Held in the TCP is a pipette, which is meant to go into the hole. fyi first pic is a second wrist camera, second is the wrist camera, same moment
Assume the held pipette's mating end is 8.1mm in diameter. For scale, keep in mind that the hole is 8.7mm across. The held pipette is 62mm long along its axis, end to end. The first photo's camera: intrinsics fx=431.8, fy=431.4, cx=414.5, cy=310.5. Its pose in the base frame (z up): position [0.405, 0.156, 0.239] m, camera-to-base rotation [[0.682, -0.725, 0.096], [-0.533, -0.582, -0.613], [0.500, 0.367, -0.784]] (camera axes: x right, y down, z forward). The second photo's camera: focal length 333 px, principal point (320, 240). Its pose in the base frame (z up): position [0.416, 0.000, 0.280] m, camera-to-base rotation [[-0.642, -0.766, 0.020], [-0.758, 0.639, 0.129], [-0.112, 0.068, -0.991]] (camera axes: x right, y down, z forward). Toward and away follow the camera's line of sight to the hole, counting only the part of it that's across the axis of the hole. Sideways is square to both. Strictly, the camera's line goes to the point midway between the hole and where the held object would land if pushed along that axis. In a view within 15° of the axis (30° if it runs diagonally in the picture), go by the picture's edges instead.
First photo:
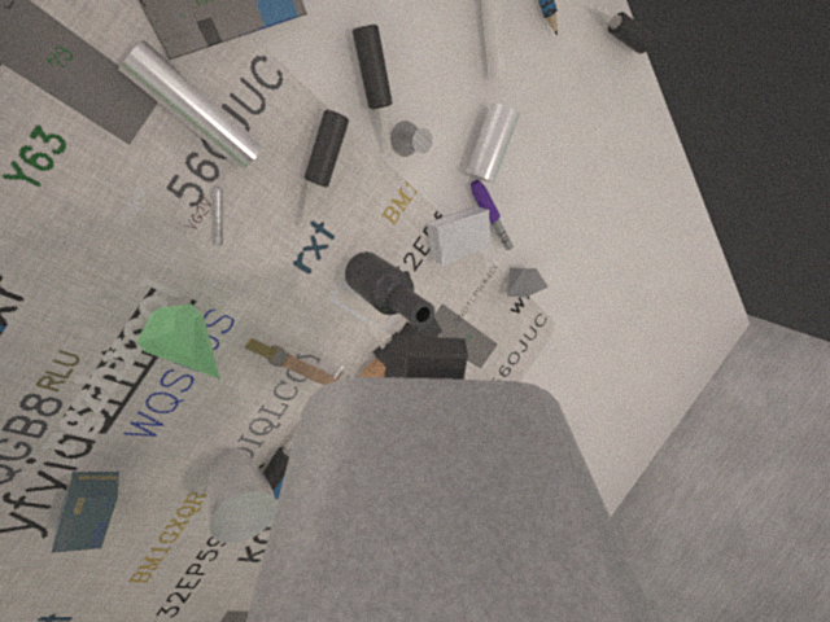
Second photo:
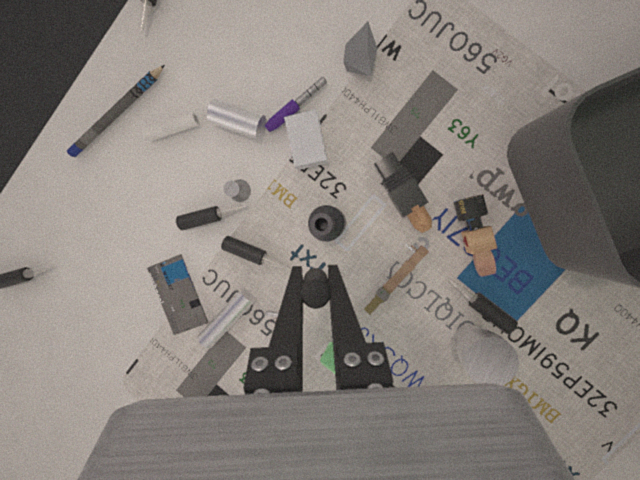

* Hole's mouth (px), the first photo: (423, 314)
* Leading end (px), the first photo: (368, 321)
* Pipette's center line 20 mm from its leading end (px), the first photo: (388, 344)
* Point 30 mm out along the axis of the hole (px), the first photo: (457, 339)
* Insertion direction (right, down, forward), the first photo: [-0.50, -0.37, 0.78]
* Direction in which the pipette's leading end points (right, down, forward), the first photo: [-0.50, -0.48, 0.72]
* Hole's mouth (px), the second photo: (321, 224)
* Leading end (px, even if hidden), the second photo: (315, 272)
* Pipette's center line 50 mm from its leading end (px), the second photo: (315, 289)
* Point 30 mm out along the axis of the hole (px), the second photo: (315, 225)
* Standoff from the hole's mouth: 1.7 mm
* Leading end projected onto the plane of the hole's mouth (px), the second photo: (315, 272)
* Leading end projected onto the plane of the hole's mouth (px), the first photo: (367, 319)
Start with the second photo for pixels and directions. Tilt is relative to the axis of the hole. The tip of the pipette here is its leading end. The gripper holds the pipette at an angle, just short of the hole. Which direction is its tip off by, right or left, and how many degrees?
Left, 7 degrees
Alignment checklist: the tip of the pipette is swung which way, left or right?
left
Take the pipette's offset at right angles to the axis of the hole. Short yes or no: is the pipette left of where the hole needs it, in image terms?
Yes
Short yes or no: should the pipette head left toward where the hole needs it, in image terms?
No
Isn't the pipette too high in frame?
No
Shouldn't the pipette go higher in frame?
Yes
